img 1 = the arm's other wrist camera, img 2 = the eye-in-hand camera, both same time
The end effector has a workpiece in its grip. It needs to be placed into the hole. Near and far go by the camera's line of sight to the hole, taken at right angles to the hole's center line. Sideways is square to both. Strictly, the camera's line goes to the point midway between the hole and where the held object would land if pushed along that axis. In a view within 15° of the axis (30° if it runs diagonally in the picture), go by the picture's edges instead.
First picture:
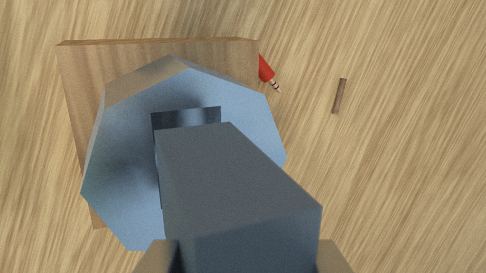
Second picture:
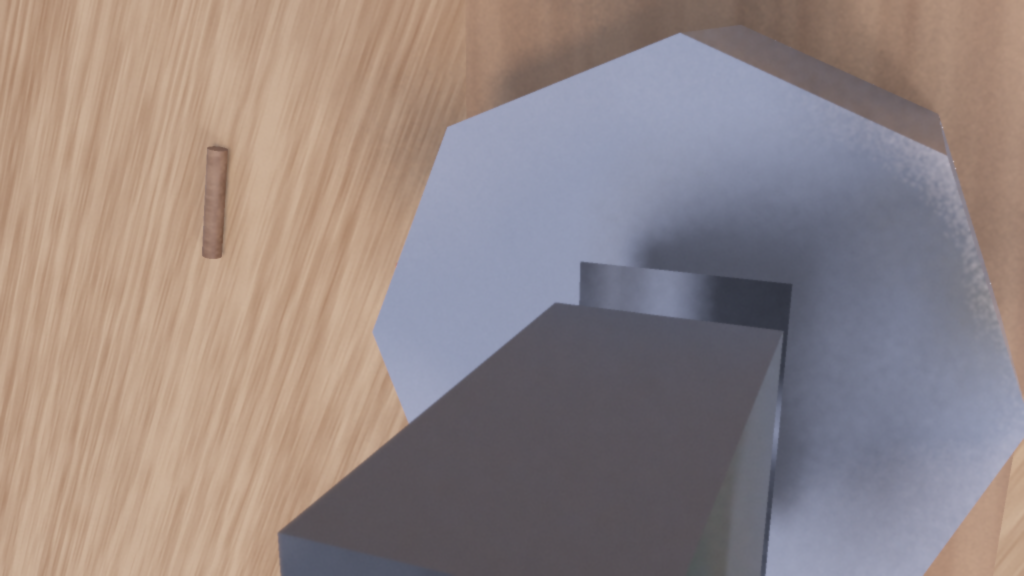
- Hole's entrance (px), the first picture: (190, 158)
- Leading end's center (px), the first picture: (196, 178)
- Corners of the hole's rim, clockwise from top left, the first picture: (150, 112), (220, 105), (222, 196), (161, 209)
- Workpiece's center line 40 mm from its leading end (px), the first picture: (236, 257)
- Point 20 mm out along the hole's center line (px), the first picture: (203, 182)
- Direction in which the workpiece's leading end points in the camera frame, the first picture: [-0.37, -0.35, 0.86]
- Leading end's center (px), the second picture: (655, 480)
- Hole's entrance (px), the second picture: (673, 424)
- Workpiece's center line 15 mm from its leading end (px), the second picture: (619, 546)
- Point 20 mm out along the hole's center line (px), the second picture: (633, 494)
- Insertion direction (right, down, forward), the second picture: [0.37, -0.26, 0.89]
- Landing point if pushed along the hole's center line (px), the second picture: (685, 424)
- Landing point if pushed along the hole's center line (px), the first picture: (186, 159)

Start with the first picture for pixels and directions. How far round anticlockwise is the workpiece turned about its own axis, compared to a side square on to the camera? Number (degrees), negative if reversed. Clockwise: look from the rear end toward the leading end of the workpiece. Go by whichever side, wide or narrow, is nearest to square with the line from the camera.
-21

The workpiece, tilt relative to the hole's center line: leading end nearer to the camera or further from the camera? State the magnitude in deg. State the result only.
0°

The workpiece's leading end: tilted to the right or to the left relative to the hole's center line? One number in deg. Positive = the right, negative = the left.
0
